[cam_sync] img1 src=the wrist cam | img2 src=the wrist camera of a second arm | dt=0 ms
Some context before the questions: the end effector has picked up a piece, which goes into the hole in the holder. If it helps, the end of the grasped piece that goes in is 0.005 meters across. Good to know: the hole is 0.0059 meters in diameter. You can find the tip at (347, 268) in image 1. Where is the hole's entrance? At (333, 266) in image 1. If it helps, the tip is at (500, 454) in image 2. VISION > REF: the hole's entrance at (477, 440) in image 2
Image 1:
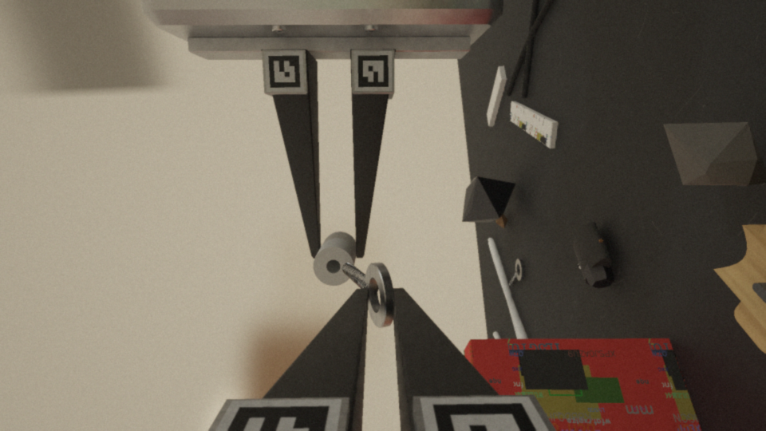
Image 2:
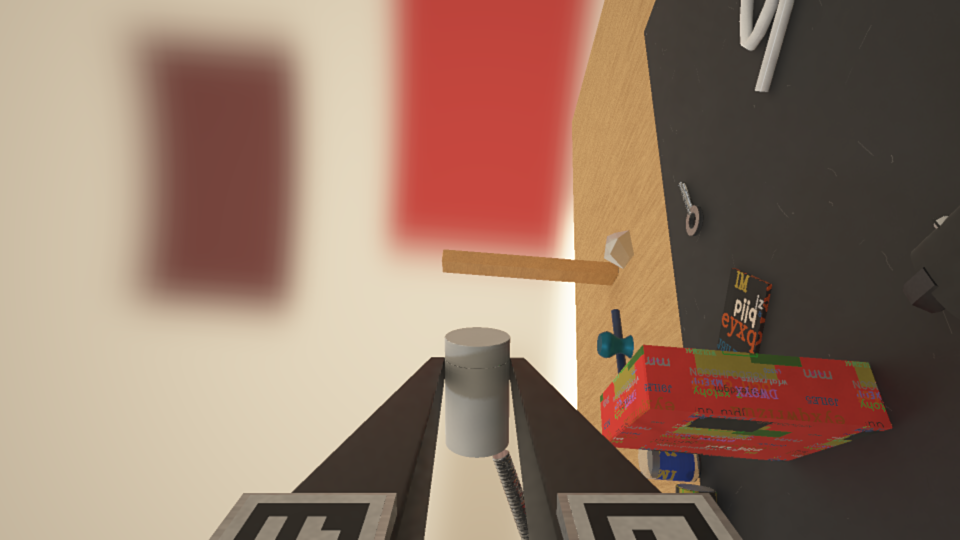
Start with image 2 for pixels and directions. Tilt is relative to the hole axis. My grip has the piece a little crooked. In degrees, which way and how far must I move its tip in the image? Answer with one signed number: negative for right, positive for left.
-19.6°
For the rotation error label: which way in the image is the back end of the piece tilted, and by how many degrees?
Right, 19.6°
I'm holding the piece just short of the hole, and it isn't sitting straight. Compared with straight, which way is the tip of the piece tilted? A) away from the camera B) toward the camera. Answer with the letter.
A
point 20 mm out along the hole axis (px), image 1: (327, 283)
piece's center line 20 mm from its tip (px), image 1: (361, 280)
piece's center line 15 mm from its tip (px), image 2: (518, 505)
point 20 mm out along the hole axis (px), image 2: (476, 509)
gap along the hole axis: 4 mm
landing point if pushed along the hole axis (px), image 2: (500, 441)
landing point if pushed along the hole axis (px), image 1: (348, 265)
